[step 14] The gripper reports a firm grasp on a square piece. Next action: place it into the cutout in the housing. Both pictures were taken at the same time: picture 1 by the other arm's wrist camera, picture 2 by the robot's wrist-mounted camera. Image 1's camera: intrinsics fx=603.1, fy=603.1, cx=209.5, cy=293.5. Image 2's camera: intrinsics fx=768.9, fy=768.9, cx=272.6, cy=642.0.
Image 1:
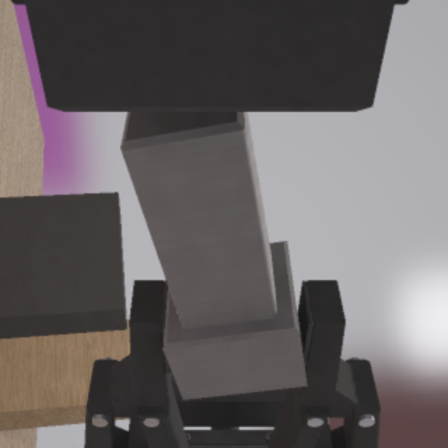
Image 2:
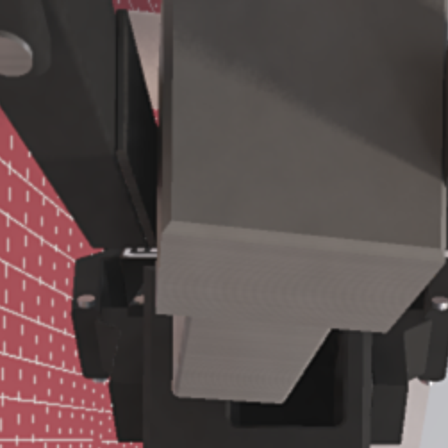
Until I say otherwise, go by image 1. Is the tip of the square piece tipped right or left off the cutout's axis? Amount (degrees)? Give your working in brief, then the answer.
Tip at (182, 102)
50 mm back along its center line: (227, 285)
If it were straight, that would be at (188, 285)
The difference has a component of 38.5 px right
At about 4.0 px/mm, that's 38.5 / 4.0 = 9.6 mm
Its tail end leans asin(9.6 / 50) = 11° that way, so its tip points left
So: 11° left

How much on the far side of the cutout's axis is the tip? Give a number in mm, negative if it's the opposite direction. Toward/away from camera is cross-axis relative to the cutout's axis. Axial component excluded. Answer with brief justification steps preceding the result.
Image 1: tip at (182, 102), cutout at (246, 53)
Image 2: tip at (229, 345), cutout at (287, 367)
Let g be the gap along the axis, d the offset away from image 1's camera, and s the offset to the right in image 1
s ≈ -11.9 mm
In image 1 it looks 9.1 mm out along the axis: 0.91 g - 0.42 d - 0.02 s = 9.1
In image 2 it looks 4.3 mm out along the axis: 0.31 g - 0.95 d = 4.3
Solving: g = 9.0 mm, d = -1.6 mm
So: -1.6

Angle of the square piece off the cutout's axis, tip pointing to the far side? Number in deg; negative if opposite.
1

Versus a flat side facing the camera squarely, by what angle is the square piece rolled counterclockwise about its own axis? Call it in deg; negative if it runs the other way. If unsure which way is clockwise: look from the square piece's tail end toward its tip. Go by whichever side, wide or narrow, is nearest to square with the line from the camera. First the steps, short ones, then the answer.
Across its tip, its midline runs from (130, 112) to (235, 93)
Square to the camera, that would run from (129, 116) to (235, 89)
So it's rolled about 9° counterclockwise
So: 9

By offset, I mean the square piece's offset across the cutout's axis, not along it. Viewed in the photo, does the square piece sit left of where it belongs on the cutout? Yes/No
Yes

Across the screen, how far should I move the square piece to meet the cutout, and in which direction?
11.9 mm to the right
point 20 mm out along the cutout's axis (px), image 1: (242, 148)
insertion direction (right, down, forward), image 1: [0.00, -0.69, -0.72]
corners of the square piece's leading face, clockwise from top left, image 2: (179, 290), (279, 298), (278, 399), (178, 392)
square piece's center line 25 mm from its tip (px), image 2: (246, 292)
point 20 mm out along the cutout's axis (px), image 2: (287, 332)
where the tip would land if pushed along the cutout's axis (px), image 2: (232, 360)
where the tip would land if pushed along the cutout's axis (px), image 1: (180, 57)

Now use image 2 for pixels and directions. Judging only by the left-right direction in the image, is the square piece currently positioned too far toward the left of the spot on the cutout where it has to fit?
Yes

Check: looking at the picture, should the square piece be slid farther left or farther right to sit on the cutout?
Farther right
